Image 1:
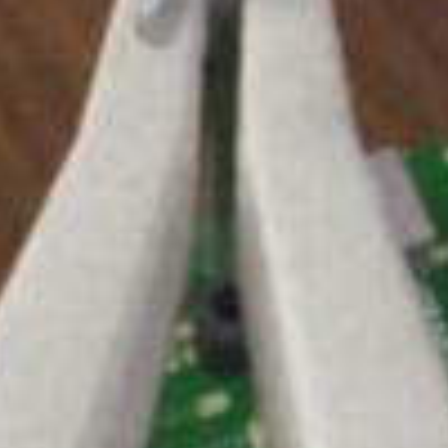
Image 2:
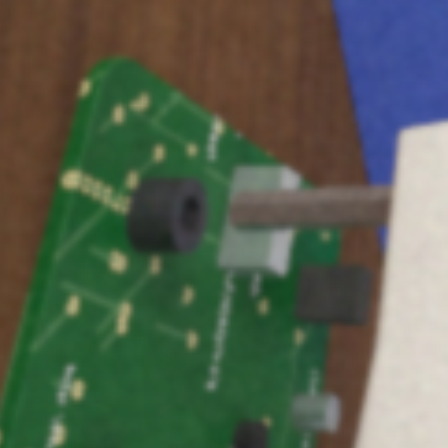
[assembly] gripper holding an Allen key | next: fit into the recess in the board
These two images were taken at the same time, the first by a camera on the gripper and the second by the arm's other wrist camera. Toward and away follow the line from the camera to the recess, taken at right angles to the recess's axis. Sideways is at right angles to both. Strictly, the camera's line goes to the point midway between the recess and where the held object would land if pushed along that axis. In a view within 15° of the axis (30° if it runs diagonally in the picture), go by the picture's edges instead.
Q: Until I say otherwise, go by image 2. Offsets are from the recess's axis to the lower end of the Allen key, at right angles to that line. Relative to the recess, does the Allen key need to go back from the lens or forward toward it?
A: Back from the lens, 1.1 mm.
